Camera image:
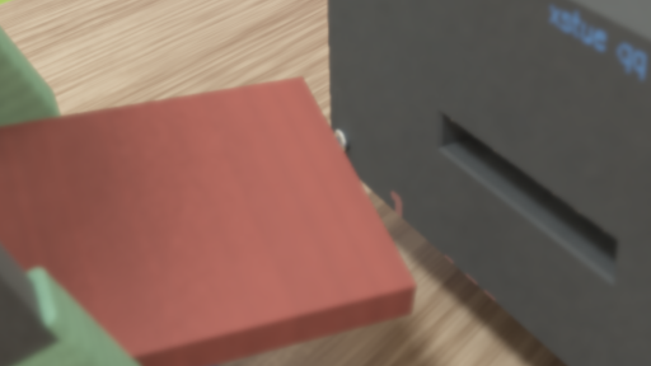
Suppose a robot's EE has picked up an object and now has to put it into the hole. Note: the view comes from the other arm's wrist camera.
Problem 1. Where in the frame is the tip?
(353, 185)

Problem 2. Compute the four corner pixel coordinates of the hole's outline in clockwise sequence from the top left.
(439, 113), (615, 241), (611, 280), (439, 147)

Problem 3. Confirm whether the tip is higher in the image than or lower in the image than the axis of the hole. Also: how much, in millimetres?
Higher, 6.6 mm

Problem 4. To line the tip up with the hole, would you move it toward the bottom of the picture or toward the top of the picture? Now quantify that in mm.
Down, 6.6 mm

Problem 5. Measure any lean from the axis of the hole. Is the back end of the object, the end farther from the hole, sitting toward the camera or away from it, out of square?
Away from it

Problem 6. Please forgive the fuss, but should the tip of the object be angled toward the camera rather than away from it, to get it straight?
No

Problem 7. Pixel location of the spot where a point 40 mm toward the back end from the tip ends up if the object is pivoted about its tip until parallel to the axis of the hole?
(32, 277)

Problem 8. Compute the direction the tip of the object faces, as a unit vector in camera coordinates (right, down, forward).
[0.90, -0.17, 0.41]

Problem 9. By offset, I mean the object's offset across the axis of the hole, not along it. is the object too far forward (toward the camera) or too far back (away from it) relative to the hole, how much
too far back, 0.9 mm

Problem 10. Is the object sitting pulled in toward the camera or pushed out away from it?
Pushed out away from the camera, 0.9 mm.

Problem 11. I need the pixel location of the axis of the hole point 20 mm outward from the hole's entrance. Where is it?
(389, 229)

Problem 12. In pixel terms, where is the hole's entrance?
(518, 189)

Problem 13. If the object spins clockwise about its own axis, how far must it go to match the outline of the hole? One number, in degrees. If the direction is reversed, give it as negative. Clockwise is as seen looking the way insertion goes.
-15

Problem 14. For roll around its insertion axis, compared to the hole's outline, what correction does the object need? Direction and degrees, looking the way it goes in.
Counterclockwise 15°

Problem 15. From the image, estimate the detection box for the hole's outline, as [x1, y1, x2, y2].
[439, 113, 615, 280]

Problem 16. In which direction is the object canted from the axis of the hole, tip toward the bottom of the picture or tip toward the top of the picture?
Down

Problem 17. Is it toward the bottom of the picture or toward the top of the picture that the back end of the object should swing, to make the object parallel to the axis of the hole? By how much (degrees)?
Down, 4 deg

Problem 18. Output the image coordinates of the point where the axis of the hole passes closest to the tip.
(371, 235)

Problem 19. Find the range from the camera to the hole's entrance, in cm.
16.2 cm

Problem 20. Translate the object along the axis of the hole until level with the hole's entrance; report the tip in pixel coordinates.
(501, 144)

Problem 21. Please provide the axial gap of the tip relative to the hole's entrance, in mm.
22.7 mm
